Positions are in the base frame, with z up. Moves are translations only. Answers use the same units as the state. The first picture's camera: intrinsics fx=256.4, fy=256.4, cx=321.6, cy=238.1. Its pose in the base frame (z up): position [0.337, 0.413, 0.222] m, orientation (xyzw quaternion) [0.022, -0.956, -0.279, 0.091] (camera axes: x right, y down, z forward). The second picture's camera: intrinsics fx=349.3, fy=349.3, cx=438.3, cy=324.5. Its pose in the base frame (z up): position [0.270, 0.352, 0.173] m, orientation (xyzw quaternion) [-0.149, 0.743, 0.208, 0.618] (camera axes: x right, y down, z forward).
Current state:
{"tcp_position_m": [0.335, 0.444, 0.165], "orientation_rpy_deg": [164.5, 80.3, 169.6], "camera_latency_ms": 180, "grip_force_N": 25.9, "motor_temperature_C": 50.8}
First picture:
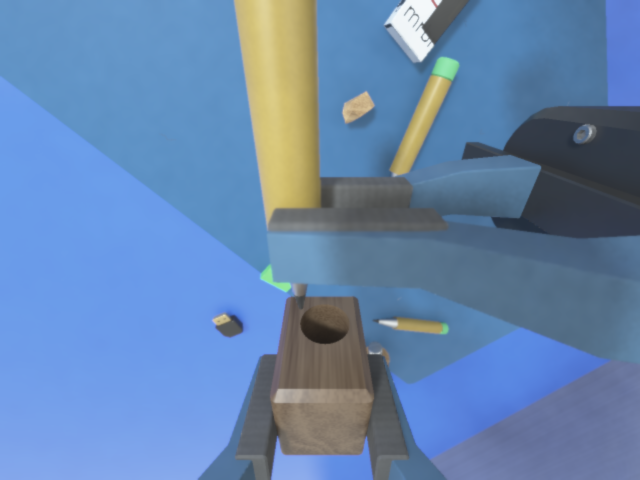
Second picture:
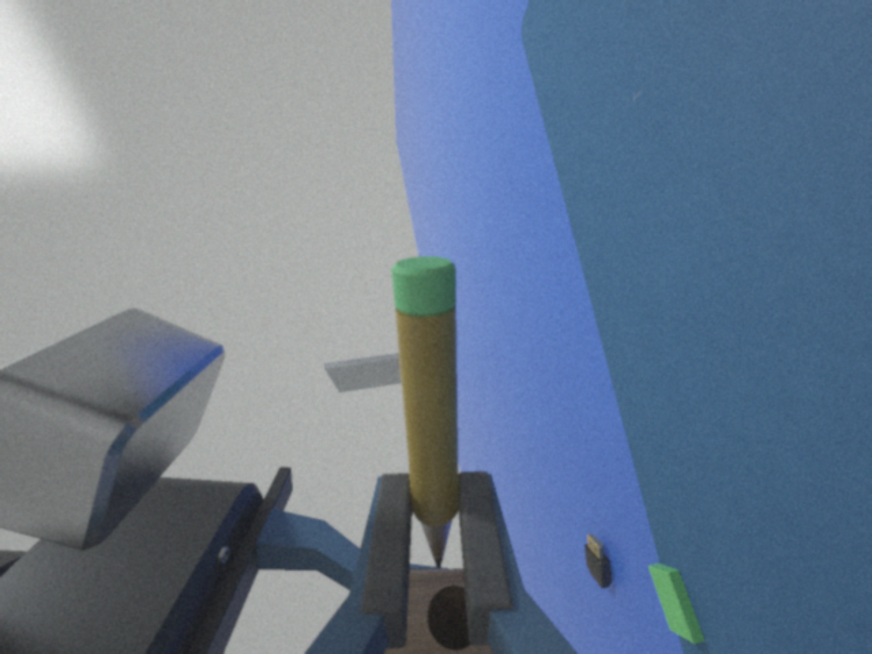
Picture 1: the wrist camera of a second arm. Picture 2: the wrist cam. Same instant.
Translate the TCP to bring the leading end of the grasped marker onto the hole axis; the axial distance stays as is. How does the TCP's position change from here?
[-0.008, -0.001, -0.003]

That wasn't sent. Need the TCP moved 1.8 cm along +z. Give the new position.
[0.335, 0.444, 0.183]

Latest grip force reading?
25.9 N
